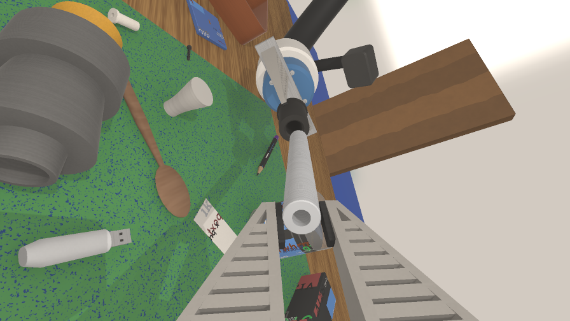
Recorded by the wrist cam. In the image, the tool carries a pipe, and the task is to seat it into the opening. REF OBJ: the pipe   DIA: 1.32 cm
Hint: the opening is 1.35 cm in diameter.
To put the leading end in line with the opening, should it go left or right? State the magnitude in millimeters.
left, 2.2 mm

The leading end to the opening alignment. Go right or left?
left

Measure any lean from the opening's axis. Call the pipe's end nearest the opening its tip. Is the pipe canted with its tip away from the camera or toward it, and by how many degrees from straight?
Tip away from the camera, 18°

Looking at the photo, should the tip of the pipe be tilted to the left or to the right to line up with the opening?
To the left.

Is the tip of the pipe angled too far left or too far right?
Too far right

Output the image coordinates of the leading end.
x=298, y=138

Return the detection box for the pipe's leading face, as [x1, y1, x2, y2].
[289, 130, 307, 147]

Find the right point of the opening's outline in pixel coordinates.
x=302, y=127

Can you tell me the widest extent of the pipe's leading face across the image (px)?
17 px

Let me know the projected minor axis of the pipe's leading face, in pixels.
17 px

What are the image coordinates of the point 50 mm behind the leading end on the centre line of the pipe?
x=299, y=158

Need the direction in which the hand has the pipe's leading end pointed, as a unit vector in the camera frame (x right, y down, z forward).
[0.05, -0.31, 0.95]

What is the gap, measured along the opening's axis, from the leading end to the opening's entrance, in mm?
15.6 mm

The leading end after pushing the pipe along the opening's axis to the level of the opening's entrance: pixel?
x=297, y=129

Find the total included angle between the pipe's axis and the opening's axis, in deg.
18°
